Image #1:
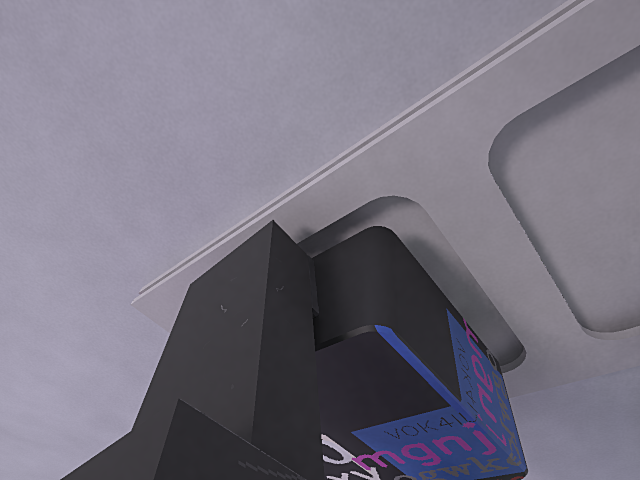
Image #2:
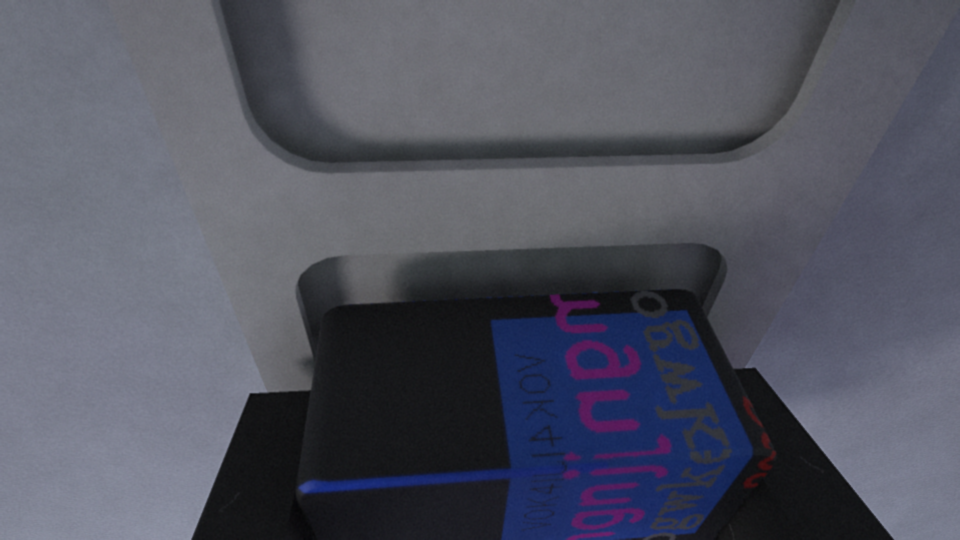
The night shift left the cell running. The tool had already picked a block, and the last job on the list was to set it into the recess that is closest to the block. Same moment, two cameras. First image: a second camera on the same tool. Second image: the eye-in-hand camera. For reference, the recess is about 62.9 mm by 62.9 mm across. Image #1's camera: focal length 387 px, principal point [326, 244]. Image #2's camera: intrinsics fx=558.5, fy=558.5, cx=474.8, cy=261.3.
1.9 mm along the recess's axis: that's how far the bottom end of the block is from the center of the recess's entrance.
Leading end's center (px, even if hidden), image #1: [351, 342]
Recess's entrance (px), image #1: [362, 333]
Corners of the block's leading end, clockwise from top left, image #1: [204, 317], [382, 220], [501, 367], [333, 416]
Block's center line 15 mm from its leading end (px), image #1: [347, 396]
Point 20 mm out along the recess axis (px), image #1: [358, 407]
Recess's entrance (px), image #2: [506, 382]
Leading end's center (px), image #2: [503, 401]
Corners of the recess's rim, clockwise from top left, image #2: [284, 257], [743, 241], [641, 458], [347, 477]
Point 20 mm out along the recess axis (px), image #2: [522, 495]
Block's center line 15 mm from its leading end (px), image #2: [515, 484]
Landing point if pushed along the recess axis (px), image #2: [502, 392]
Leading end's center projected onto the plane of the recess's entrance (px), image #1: [352, 336]
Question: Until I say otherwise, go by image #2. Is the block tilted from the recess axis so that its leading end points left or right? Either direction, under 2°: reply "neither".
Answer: neither
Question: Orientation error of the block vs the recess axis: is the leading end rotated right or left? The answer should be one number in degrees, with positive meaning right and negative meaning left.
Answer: -0.4
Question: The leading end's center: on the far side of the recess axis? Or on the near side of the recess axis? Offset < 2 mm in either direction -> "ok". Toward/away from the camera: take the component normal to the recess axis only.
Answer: Far side
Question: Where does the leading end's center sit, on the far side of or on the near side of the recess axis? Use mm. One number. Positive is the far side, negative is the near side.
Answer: +2.8
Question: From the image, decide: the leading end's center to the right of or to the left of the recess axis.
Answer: Left
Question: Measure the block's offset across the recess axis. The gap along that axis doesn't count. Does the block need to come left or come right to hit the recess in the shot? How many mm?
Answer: Right, 0.9 mm
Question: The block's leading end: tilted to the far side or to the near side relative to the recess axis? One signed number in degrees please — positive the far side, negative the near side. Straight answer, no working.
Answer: -0.1
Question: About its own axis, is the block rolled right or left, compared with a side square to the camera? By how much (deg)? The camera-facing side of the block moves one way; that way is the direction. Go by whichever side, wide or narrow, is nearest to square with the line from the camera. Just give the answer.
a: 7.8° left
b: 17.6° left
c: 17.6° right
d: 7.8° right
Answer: d
